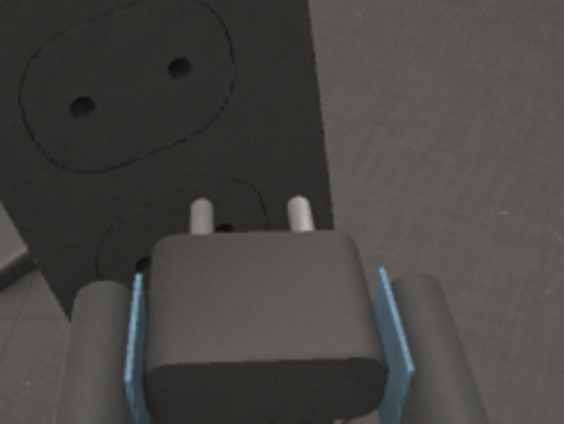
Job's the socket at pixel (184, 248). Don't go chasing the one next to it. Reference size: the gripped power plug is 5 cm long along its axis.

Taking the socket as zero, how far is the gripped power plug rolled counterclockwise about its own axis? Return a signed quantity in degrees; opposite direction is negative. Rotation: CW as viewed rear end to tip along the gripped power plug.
-12
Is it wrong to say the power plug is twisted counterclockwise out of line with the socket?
Yes
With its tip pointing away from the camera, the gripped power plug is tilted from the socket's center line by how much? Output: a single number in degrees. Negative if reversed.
13
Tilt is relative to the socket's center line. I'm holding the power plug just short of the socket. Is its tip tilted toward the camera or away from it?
Away from the camera.
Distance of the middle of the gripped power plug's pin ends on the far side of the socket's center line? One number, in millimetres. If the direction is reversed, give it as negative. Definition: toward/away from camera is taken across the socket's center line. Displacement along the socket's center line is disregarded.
-14
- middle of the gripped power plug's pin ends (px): (250, 205)
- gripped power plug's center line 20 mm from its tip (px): (255, 267)
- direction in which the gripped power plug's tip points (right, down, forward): [-0.06, -0.72, 0.69]
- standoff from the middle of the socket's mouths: 13 mm
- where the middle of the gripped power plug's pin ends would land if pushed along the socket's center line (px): (227, 171)
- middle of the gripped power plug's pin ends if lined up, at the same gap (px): (203, 285)
